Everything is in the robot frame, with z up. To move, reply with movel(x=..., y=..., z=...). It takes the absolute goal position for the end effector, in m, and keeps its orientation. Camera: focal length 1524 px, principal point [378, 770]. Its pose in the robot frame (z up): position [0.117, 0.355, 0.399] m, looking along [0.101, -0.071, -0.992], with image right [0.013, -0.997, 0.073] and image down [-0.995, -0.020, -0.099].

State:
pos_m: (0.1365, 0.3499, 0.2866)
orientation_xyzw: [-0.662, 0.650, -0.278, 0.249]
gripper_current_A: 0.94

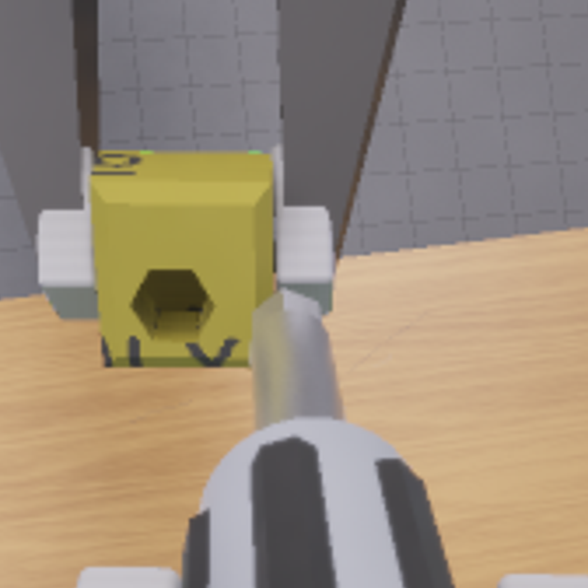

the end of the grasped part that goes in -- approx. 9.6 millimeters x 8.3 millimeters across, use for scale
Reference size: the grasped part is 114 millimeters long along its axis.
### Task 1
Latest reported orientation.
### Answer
[-0.662, 0.650, -0.278, 0.249]

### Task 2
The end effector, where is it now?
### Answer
(0.1365, 0.3499, 0.2866)

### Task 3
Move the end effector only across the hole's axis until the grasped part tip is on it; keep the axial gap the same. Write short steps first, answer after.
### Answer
Now at (0.1365, 0.3499, 0.2866)
Move by (0.0013, 0.0141, 0.0011)
x: 0.1365 + 0.0013 = 0.1378
y: 0.3499 + 0.0141 = 0.3640
z: 0.2866 + 0.0011 = 0.2877
So: movel(x=0.1378, y=0.3640, z=0.2877)
